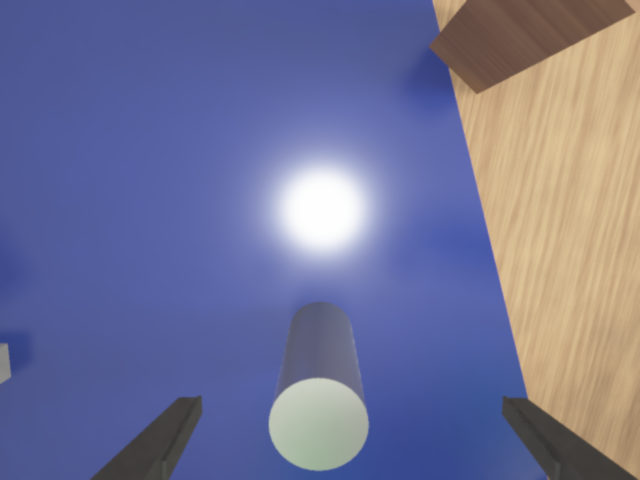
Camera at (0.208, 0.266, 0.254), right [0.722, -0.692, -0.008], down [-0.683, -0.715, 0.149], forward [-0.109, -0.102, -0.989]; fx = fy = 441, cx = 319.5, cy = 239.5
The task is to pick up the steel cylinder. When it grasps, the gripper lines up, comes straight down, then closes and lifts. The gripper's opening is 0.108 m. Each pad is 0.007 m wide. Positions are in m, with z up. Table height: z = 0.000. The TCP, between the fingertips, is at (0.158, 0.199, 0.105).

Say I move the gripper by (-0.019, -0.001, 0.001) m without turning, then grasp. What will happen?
The fingers miss it, and close on air.
